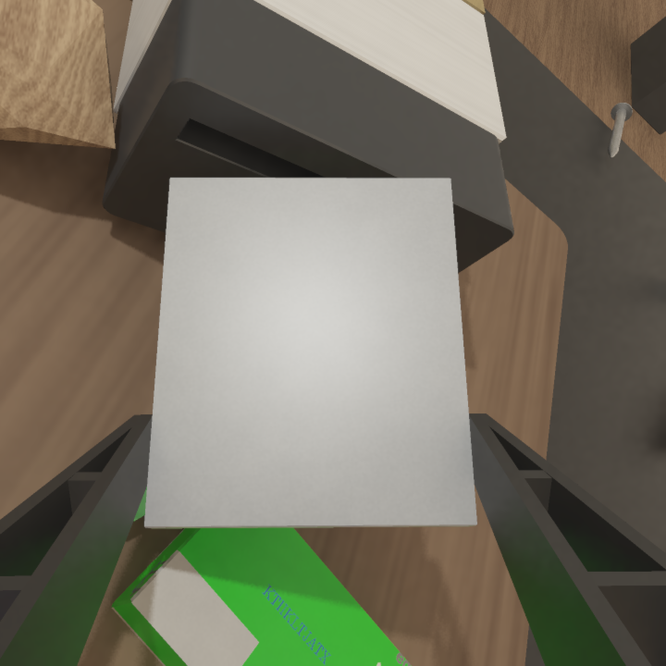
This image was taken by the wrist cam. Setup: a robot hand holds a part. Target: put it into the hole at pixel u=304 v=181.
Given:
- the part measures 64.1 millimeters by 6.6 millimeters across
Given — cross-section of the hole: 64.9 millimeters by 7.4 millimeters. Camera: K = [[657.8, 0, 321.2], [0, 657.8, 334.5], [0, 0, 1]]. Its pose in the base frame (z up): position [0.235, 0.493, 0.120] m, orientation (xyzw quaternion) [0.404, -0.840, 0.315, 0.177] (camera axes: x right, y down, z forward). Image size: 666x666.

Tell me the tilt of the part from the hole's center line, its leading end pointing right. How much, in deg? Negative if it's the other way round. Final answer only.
0

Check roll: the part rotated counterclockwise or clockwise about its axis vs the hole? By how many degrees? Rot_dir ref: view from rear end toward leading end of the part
Counterclockwise, 33°

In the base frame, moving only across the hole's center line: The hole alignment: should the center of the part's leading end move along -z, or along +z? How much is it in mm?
-z, 8.4 mm

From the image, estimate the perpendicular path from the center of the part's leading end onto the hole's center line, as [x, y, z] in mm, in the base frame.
[-2.5, -2.4, -8.4]

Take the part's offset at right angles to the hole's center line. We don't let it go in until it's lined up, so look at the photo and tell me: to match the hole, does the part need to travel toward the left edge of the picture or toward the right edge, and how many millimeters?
Toward the left edge, 1.6 mm

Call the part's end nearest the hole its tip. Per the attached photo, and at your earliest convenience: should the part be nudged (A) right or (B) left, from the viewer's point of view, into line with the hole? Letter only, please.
B

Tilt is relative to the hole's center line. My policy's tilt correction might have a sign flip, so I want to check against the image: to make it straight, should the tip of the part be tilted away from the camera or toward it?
The tip should be tilted away from the camera.

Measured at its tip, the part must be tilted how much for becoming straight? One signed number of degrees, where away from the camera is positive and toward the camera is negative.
+9°

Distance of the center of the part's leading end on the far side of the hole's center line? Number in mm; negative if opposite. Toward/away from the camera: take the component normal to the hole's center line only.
-9.0

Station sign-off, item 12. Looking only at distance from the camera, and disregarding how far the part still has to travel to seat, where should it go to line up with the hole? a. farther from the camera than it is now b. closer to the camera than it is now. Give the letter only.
a

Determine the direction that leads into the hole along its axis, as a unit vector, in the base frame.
[0.69, -0.72, 0.00]

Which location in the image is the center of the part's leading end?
(310, 185)

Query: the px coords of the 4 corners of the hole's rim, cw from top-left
(189, 119), (412, 216), (395, 230), (177, 139)

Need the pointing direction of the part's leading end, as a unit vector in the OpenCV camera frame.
[-0.01, -0.95, 0.31]

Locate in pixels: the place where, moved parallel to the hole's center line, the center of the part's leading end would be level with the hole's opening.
(310, 156)
